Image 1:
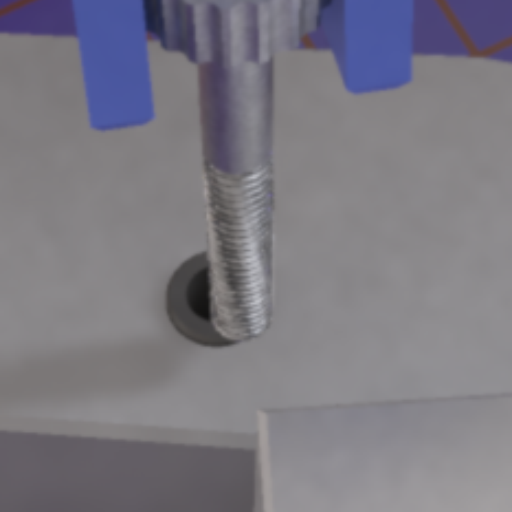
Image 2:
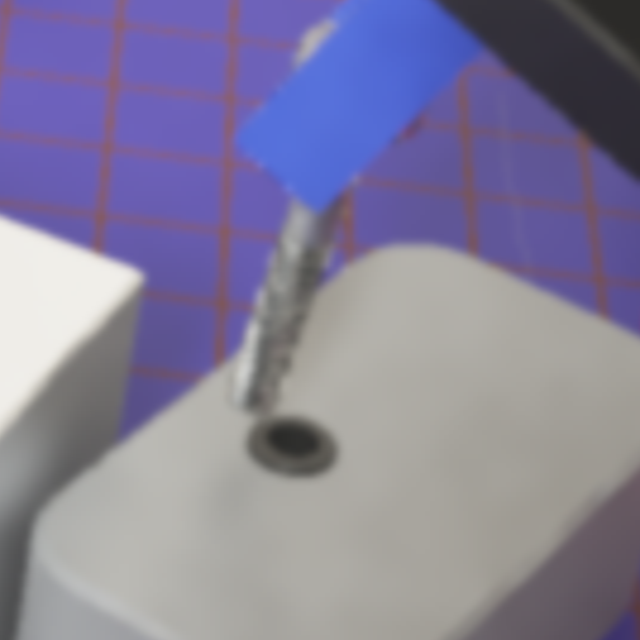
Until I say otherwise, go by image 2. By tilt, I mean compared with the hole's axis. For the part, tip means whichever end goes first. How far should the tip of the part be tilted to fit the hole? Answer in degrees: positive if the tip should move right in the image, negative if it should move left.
+6°
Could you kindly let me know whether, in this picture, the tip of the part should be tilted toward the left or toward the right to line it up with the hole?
The tip should be tilted toward the right.
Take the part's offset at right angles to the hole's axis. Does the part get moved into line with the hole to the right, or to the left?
right
